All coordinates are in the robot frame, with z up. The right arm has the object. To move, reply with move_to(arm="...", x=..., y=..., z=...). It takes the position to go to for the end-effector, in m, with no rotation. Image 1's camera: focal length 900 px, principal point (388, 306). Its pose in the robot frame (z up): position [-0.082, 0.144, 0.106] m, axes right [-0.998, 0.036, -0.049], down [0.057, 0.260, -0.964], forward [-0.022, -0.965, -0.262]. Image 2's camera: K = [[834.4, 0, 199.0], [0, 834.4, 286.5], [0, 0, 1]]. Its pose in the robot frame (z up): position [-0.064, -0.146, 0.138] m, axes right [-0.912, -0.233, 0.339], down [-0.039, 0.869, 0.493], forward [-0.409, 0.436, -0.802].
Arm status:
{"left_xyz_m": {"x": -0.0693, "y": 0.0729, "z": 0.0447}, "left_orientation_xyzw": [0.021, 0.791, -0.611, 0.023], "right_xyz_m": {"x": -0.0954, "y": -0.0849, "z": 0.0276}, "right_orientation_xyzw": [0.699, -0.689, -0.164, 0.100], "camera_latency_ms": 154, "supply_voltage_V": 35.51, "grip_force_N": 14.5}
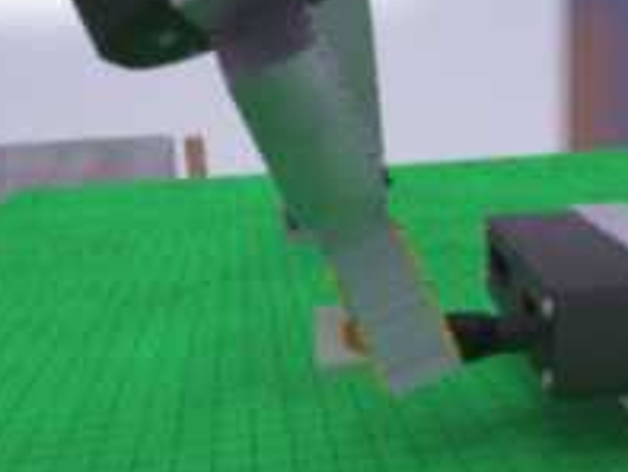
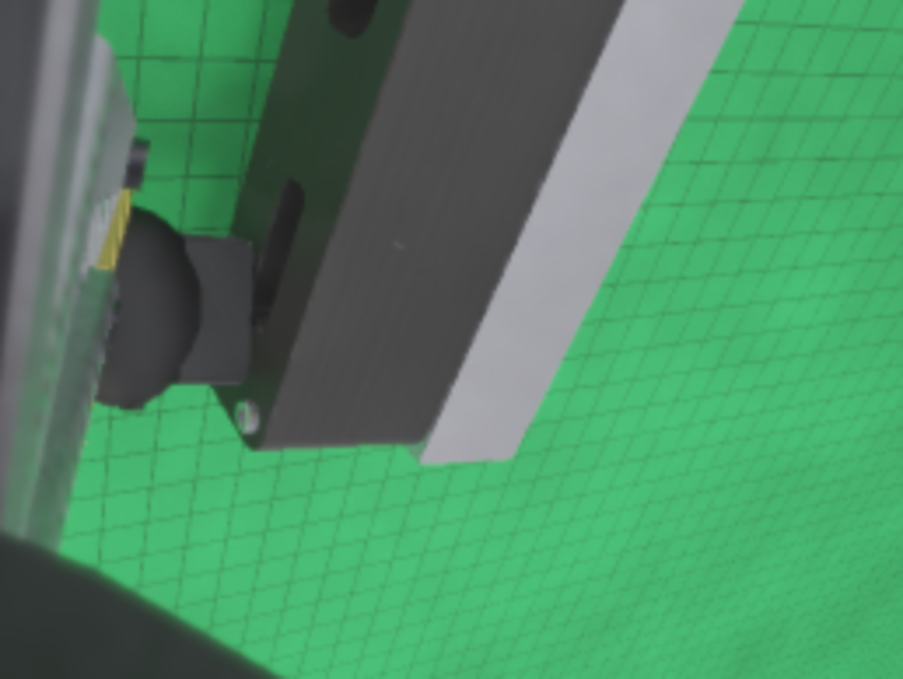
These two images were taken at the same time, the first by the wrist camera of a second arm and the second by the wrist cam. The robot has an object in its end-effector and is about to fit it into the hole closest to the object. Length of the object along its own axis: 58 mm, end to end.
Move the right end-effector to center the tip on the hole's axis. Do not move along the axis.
move_to(arm="right", x=-0.0954, y=-0.0964, z=0.0302)
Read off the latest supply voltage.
35.51 V
